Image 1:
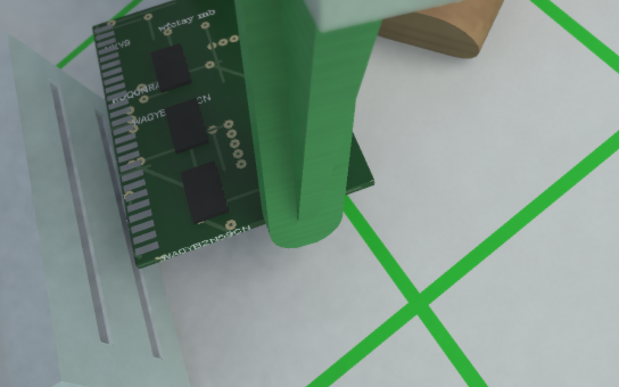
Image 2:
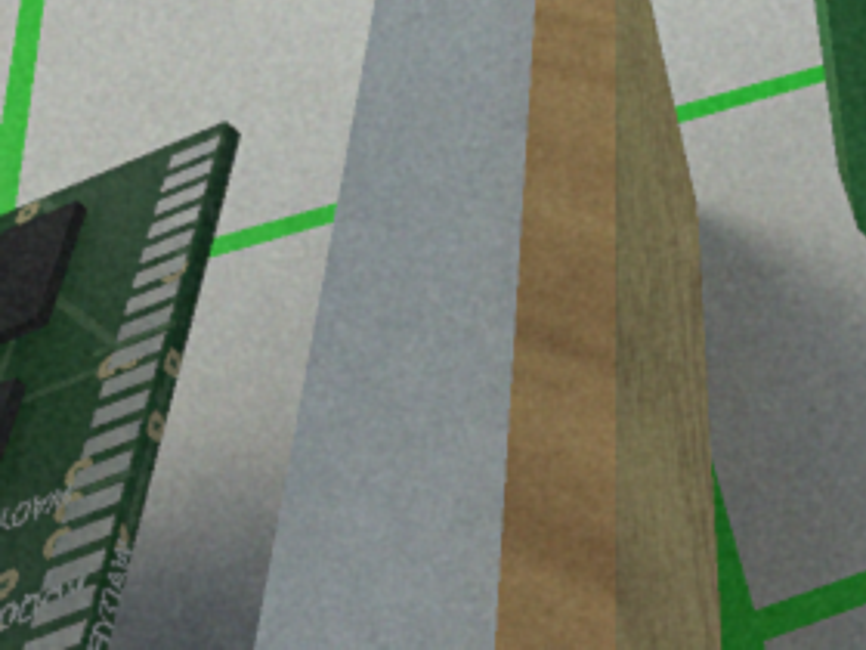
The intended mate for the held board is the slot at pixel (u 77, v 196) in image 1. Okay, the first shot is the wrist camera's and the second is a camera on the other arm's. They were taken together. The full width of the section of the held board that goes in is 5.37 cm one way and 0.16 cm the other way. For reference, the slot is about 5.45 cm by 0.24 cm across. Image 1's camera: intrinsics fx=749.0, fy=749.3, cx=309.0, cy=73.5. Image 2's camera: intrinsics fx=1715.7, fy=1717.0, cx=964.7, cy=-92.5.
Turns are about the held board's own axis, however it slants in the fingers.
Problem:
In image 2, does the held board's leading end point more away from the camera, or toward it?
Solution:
Toward
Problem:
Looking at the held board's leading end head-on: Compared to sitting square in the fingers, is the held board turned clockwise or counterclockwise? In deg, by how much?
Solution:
Clockwise, 2°
